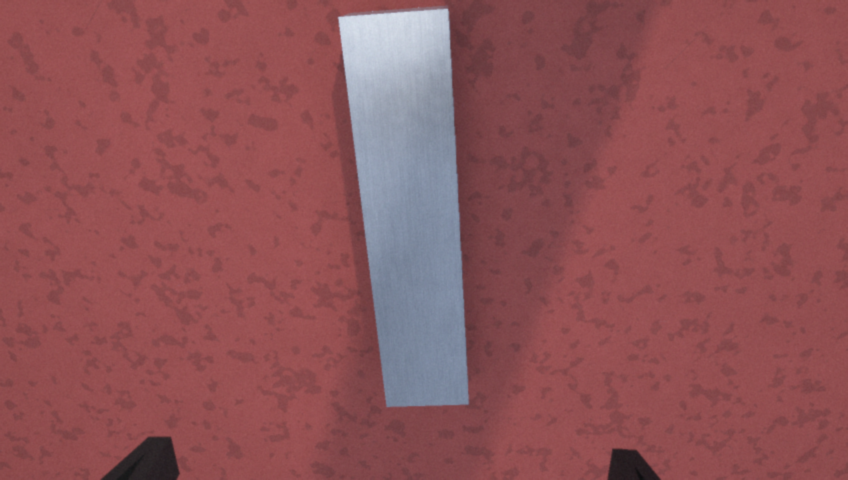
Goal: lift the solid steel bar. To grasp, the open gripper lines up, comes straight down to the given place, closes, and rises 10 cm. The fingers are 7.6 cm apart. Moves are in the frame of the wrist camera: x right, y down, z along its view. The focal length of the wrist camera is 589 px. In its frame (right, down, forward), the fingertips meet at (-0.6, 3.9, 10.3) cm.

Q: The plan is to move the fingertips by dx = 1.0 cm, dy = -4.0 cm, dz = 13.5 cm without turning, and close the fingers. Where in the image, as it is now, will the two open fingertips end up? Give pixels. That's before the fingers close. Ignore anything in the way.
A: (340, 234) and (528, 236)

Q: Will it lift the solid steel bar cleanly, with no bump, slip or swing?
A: Yes.

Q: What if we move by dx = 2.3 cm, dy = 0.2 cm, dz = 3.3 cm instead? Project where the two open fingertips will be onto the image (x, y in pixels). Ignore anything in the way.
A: (331, 412) and (662, 420)

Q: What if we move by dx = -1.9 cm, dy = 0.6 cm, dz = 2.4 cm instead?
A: (134, 441) and (483, 450)
